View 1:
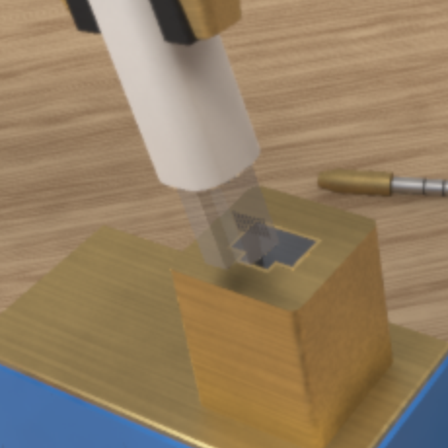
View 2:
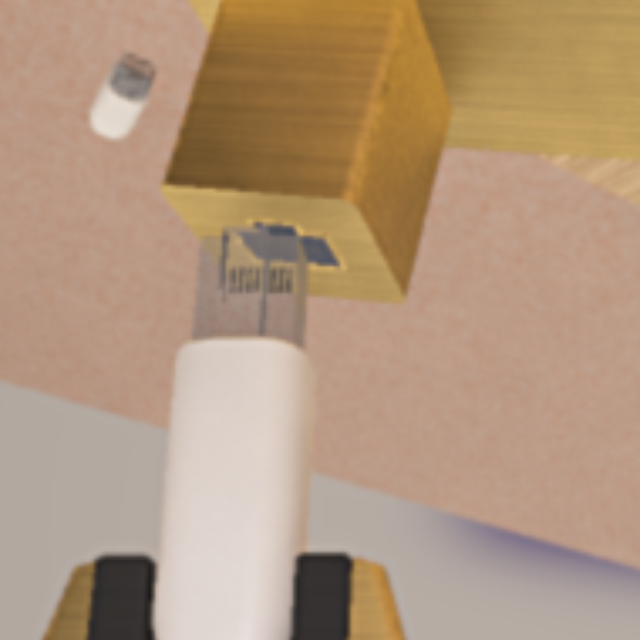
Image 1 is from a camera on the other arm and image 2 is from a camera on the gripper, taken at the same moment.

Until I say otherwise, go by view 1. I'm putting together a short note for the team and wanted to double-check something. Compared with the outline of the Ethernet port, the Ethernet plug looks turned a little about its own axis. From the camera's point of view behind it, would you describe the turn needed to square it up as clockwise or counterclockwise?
Counterclockwise
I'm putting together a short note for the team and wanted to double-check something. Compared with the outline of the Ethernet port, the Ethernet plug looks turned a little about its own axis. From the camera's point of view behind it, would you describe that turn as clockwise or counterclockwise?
Clockwise
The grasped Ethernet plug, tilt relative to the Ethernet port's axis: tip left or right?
right
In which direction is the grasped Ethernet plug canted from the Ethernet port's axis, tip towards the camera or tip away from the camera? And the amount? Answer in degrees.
towards, 7.9°
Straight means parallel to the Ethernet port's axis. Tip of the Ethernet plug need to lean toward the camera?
No
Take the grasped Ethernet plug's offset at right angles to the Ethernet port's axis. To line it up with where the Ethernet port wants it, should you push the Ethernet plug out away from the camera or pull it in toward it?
Push out
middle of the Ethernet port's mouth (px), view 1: [273, 244]
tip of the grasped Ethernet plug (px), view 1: [241, 248]
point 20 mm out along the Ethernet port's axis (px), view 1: [256, 142]
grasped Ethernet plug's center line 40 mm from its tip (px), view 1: [156, 21]
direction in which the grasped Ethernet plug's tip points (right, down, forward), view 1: [0.29, 0.88, 0.39]
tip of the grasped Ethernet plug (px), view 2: [256, 249]
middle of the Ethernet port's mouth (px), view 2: [289, 248]
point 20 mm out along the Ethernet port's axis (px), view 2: [249, 391]
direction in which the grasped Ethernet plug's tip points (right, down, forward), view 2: [0.00, -0.95, 0.30]
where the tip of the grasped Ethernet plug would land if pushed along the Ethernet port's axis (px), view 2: [266, 214]
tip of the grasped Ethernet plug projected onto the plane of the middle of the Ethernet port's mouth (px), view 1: [245, 272]
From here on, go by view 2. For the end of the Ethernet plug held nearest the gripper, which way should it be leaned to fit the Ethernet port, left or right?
left
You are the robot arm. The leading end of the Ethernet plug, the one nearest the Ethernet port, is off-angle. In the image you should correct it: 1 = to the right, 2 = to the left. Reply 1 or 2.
1
